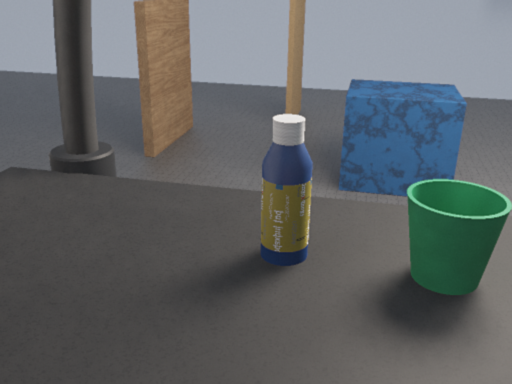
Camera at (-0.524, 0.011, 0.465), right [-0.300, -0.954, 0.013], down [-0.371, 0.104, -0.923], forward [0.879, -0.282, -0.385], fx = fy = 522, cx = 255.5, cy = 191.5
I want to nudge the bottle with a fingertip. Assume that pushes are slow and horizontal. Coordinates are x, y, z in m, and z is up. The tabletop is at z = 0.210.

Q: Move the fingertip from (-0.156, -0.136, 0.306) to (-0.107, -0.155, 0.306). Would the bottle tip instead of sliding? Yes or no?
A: Yes
